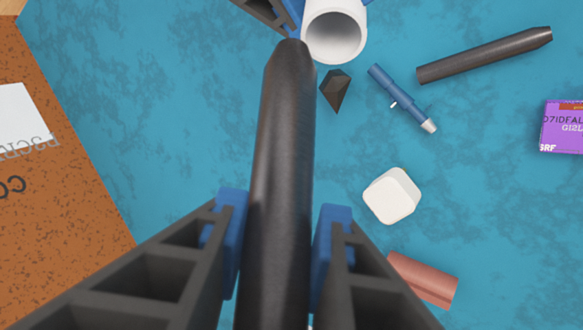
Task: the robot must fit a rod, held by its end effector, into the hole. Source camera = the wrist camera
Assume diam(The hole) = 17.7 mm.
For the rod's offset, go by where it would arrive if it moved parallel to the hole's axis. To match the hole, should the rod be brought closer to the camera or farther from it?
Closer
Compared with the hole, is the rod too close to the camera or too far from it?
Too far
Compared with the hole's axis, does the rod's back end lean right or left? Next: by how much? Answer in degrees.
3.4° right
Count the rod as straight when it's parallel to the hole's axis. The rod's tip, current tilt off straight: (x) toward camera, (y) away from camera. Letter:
x
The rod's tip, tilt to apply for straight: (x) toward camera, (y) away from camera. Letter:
y
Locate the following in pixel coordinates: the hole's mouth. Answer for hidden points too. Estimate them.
(333, 37)
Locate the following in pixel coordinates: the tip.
(292, 50)
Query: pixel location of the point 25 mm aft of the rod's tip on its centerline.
(287, 115)
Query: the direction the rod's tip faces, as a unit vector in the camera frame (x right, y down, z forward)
[0.06, -0.89, 0.45]
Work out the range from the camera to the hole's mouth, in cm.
12.4 cm
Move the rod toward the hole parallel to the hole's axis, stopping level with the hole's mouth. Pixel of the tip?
(293, 45)
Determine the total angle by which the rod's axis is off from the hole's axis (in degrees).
10.1
